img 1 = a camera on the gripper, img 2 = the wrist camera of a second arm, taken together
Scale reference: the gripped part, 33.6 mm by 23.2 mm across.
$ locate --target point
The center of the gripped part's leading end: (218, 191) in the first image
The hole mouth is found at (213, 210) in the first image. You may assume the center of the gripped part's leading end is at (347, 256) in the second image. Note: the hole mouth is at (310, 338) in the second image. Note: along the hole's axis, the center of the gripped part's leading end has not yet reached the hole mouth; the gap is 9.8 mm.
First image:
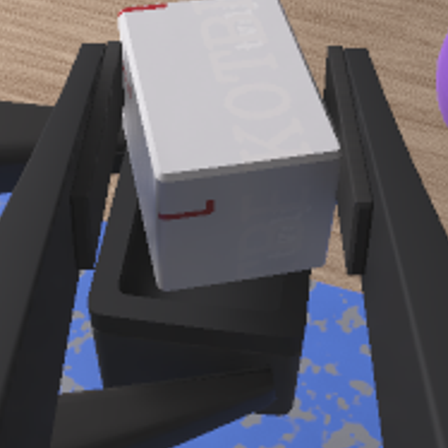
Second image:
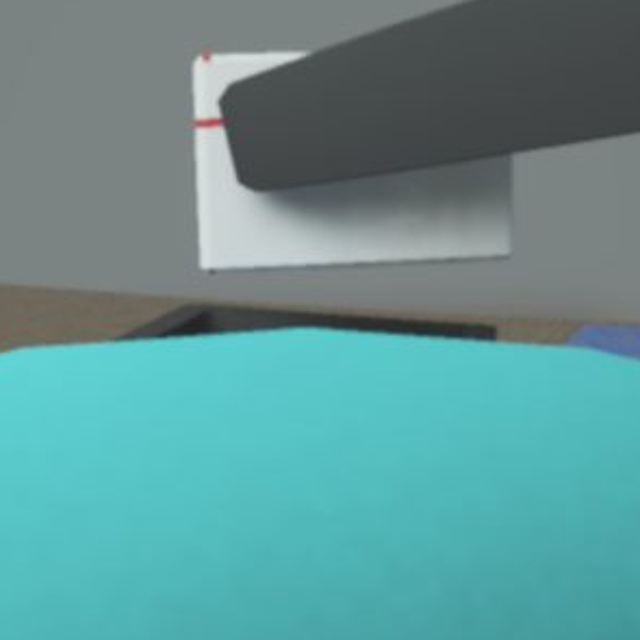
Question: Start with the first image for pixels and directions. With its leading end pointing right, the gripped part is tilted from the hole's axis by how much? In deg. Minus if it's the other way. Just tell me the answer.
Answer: -1.3

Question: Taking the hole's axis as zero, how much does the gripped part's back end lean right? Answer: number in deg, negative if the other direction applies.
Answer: 1.3

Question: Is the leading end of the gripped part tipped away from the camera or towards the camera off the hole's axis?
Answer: towards

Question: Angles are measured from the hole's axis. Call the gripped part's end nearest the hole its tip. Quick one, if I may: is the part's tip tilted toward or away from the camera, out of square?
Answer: Toward

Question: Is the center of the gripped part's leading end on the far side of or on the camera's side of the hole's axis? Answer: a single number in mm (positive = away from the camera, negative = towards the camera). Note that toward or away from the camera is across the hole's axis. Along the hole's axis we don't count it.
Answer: -4.0

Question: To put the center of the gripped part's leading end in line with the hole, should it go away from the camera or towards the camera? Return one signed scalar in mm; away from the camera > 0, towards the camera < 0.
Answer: 4.0

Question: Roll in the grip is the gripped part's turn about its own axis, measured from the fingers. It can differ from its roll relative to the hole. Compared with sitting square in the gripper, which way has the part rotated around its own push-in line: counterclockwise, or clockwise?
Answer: It has rotated counterclockwise, by 13.1 degrees.

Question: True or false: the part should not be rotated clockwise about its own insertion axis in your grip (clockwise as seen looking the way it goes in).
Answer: False

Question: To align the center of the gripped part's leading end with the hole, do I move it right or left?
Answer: left

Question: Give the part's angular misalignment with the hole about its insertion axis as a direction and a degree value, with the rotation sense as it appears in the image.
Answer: anticlockwise 19.7 deg

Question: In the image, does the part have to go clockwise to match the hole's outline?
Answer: Yes.

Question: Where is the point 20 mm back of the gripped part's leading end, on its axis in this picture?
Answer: (223, 87)

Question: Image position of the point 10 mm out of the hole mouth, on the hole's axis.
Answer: (213, 169)

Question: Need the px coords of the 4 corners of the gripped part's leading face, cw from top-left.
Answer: (127, 124), (264, 107), (321, 266), (163, 290)

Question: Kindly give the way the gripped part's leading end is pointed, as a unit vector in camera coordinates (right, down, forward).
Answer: [-0.04, 0.77, 0.64]

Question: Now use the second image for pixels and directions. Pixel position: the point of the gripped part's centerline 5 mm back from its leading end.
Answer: (346, 213)

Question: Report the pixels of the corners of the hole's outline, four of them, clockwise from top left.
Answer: (133, 347), (206, 309), (465, 328), (445, 375)

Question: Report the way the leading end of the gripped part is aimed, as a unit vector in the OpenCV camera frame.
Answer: [0.03, 1.00, 0.07]

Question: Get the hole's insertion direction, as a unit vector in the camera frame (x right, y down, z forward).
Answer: [-0.03, 1.00, 0.09]

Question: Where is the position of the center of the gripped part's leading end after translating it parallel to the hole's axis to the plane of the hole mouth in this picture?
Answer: (344, 339)

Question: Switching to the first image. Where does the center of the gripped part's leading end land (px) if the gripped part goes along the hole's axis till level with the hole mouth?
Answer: (217, 231)
